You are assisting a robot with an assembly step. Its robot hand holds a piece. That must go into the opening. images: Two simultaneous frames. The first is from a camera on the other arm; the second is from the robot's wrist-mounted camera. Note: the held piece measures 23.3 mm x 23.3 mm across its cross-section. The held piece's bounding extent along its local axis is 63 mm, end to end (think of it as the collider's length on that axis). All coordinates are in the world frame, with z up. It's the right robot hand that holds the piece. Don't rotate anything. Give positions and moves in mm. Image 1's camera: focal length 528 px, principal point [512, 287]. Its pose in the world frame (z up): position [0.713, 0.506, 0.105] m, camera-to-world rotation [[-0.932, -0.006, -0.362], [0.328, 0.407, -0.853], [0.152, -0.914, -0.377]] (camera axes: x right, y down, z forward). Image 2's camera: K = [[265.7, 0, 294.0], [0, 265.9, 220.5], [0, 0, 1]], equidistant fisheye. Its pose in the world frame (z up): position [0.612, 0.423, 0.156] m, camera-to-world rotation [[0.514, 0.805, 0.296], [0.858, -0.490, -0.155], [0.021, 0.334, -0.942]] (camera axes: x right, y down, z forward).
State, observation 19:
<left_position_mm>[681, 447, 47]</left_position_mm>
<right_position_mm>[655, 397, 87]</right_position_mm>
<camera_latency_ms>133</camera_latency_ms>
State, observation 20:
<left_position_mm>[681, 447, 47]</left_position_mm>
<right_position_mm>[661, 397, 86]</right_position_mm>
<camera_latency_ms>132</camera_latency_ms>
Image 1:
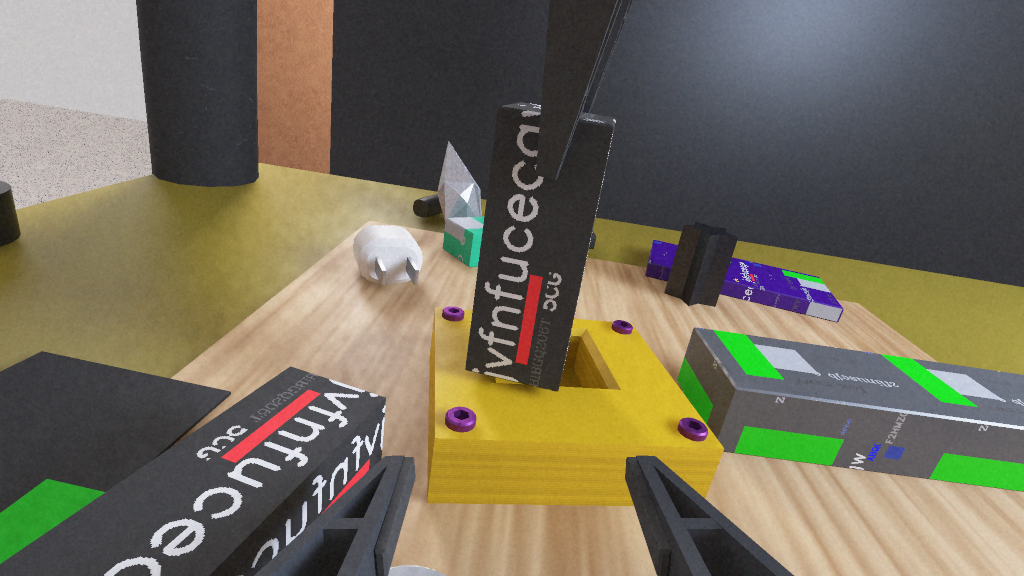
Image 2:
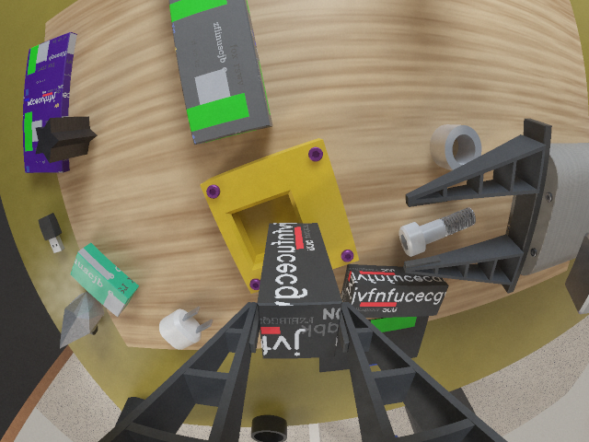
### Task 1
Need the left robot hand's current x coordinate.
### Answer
681 mm
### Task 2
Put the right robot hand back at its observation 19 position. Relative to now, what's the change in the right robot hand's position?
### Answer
[-6, 0, 1]
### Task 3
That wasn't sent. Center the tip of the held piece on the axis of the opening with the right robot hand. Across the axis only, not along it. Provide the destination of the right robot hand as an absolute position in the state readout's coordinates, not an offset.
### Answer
[650, 390, 86]
